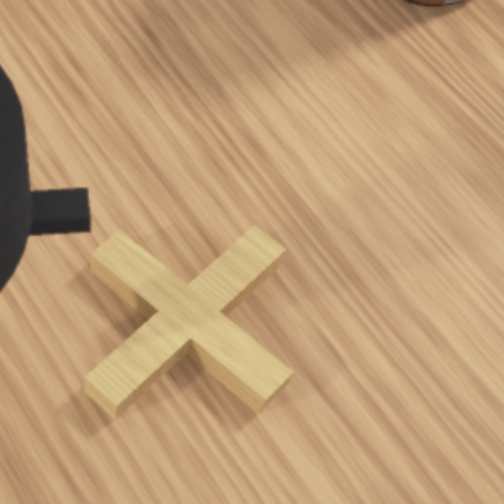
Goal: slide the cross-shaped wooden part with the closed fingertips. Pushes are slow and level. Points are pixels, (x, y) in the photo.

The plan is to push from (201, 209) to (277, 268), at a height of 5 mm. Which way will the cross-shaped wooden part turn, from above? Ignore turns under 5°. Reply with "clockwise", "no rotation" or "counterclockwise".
clockwise
